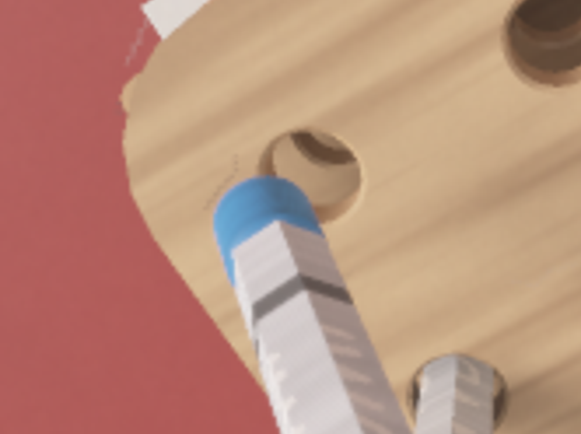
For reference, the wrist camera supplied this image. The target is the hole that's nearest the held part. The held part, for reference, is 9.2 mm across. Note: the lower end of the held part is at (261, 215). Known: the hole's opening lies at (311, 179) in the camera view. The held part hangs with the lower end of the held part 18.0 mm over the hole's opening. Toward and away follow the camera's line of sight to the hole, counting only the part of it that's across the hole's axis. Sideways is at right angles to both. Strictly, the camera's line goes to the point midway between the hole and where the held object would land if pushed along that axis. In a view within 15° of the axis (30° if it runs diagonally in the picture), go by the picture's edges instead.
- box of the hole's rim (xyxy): [262, 132, 360, 225]
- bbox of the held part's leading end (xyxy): [222, 180, 299, 248]
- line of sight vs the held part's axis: 30 degrees
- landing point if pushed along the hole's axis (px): (290, 159)
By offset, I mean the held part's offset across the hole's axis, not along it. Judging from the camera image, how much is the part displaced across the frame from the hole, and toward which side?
3 mm toward the left
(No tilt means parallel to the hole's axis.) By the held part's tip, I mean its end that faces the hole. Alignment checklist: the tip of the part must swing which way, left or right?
right
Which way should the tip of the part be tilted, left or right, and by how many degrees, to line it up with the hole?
Right, 22 degrees
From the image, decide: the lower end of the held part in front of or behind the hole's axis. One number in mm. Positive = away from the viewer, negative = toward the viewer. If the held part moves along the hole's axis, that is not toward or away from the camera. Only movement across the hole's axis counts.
-1
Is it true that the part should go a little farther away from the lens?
Yes
